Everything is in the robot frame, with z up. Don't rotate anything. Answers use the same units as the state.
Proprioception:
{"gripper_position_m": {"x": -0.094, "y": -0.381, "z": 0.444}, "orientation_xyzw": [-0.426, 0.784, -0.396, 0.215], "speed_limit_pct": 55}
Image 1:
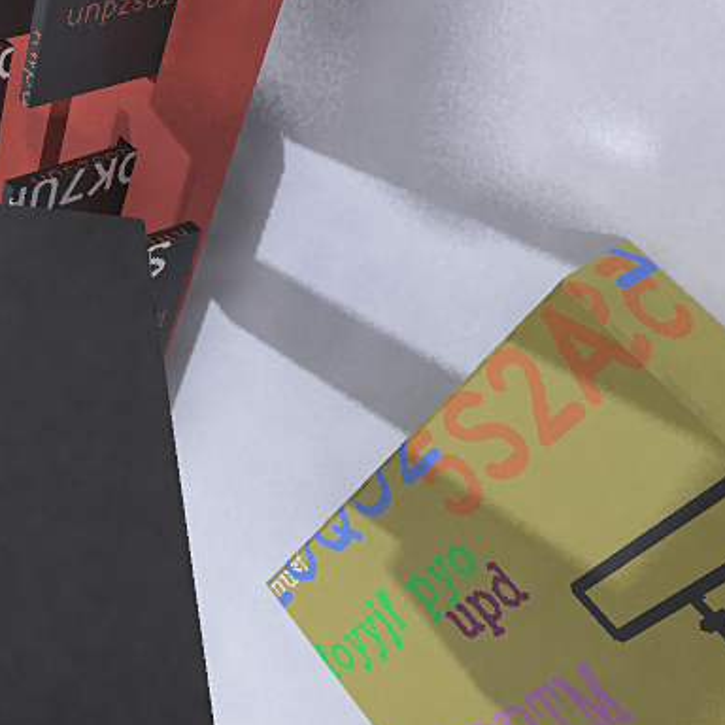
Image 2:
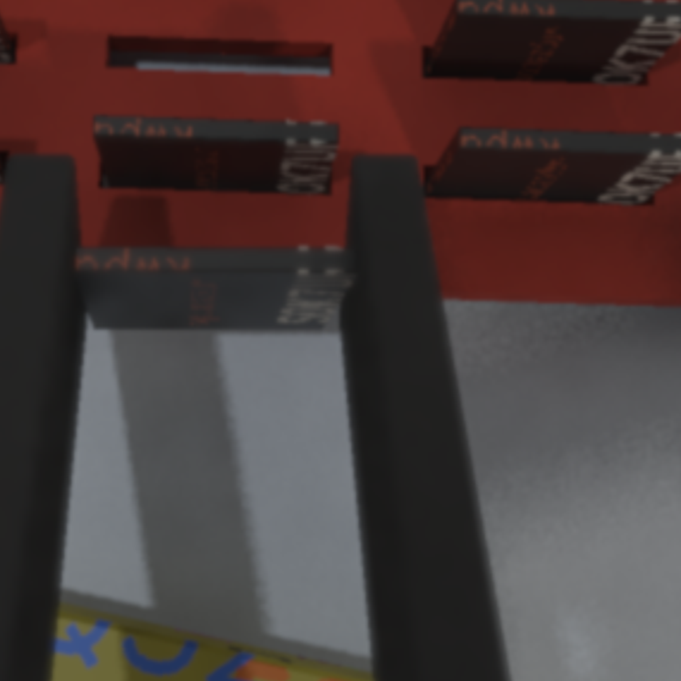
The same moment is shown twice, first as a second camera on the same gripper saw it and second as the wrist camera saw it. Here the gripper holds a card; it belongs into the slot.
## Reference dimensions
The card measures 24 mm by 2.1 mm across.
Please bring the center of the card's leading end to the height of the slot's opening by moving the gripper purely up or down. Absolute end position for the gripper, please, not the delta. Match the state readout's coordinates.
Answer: {"x": -0.094, "y": -0.381, "z": 0.442}
